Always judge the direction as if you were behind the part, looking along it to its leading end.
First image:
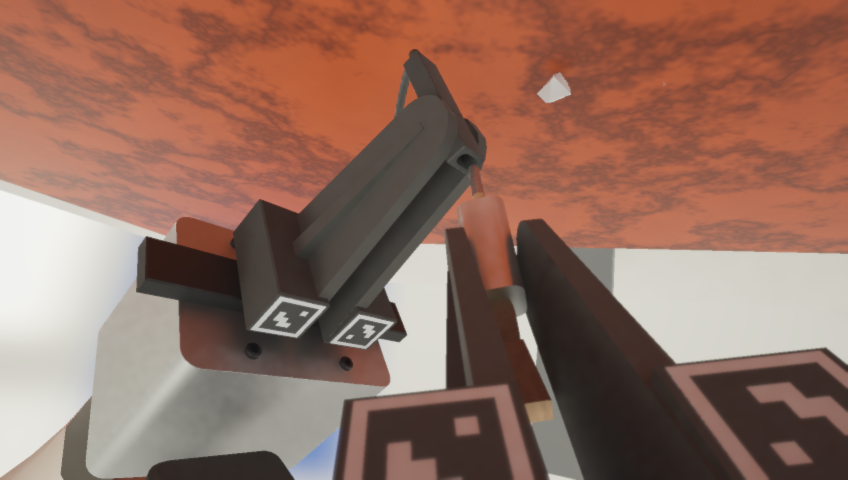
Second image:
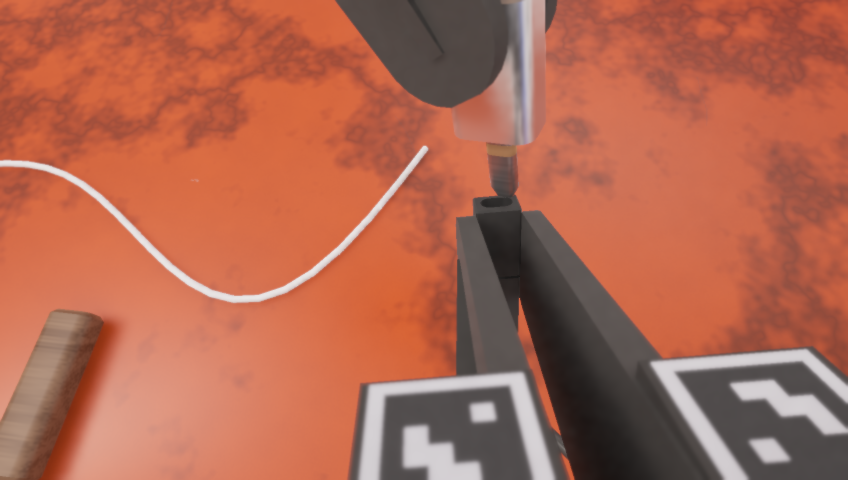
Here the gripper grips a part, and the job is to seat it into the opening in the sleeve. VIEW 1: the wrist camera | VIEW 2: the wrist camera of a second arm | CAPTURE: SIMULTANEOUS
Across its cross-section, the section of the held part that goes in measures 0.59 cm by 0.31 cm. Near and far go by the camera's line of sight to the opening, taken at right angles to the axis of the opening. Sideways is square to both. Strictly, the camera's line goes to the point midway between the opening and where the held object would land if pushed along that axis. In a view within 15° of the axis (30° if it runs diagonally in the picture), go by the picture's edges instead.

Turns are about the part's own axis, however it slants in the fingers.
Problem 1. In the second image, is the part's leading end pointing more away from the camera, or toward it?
away
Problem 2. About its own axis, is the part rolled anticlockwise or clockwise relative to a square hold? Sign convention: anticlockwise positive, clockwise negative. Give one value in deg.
+10
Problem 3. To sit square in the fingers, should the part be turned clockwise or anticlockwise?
clockwise
